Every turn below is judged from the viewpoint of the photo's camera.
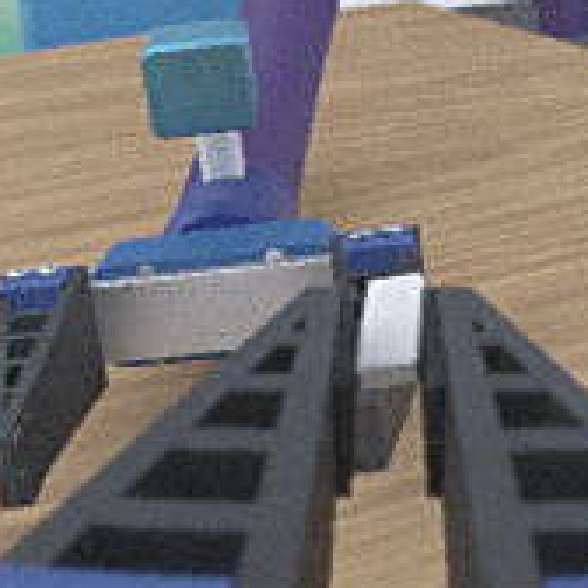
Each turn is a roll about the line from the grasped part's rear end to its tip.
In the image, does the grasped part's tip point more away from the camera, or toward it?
away
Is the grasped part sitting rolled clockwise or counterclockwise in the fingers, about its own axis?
counterclockwise
